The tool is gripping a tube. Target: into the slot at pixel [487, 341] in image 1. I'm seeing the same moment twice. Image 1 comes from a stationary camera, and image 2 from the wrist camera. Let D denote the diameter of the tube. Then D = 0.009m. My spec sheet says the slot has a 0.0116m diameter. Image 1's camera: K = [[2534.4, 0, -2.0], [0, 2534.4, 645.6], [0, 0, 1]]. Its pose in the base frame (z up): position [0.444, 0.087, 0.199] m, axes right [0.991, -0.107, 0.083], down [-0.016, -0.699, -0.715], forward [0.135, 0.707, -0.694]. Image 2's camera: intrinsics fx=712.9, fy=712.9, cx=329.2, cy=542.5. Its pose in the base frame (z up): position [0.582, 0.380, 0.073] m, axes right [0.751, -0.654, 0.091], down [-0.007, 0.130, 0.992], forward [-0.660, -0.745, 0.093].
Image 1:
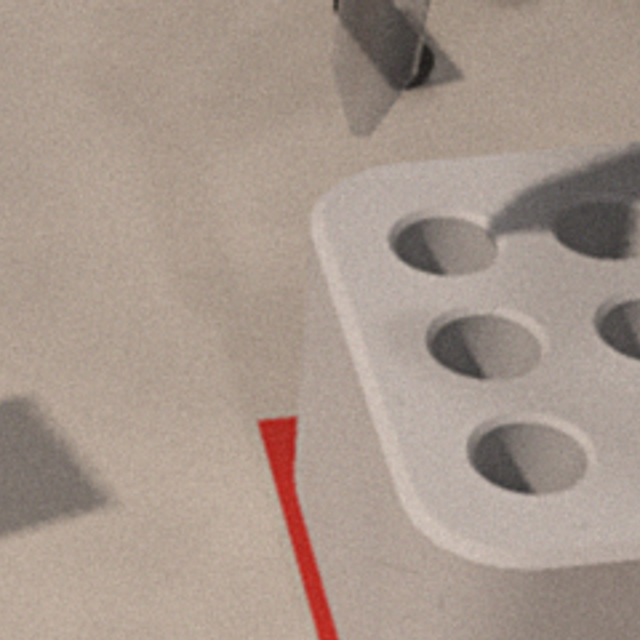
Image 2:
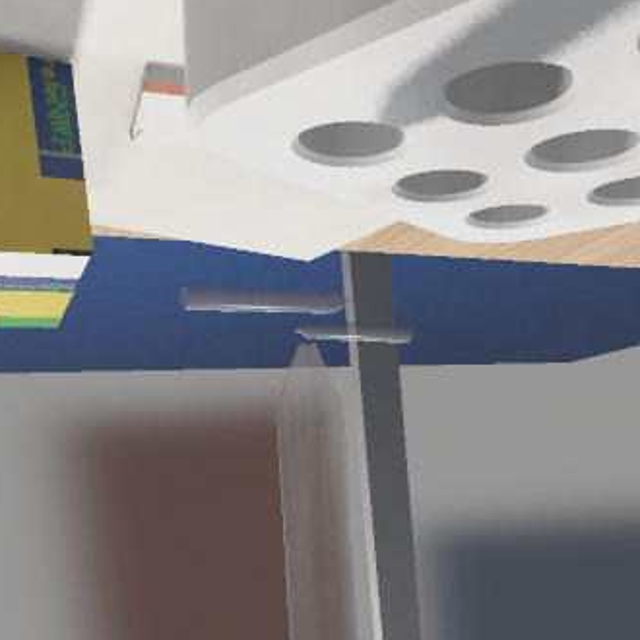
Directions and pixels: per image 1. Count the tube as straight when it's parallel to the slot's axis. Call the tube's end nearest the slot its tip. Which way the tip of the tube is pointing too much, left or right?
It points too much to the left.
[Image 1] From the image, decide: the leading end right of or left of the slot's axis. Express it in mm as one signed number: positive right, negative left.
-15.4
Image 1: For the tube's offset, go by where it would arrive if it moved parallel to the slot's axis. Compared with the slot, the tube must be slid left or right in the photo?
Right
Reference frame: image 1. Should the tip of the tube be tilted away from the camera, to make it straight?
Yes
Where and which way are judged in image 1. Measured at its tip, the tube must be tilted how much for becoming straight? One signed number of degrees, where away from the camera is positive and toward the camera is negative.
+3°
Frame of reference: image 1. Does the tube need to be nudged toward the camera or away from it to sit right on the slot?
Toward it
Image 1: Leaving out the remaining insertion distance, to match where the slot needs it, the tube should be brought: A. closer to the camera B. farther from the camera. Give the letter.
A
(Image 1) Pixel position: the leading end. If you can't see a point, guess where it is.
x=360, y=132
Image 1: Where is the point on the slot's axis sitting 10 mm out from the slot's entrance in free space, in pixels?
x=496, y=265
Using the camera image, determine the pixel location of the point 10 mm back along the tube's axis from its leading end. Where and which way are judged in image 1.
x=376, y=47
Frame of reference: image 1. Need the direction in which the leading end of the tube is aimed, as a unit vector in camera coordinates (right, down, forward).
[-0.06, 0.74, 0.67]
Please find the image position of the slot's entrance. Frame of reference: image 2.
x=442, y=187
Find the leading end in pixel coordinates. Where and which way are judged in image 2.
x=306, y=345
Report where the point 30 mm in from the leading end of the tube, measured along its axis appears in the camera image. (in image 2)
x=319, y=572
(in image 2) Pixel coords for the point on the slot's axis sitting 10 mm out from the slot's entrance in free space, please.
x=440, y=269
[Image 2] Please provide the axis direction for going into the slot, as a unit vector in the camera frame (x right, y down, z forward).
[0.00, -0.99, -0.17]
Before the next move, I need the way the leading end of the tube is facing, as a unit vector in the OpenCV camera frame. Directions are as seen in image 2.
[-0.06, -0.99, -0.08]
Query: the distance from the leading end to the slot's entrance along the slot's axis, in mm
19.7 mm
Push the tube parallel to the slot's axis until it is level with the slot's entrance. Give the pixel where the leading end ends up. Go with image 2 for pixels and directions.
x=305, y=184
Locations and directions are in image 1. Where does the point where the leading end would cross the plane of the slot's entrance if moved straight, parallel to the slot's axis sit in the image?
x=349, y=283
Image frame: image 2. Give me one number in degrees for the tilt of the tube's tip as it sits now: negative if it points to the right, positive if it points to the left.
+4°
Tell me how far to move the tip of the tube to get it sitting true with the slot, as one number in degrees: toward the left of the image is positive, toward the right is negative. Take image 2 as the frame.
-4°
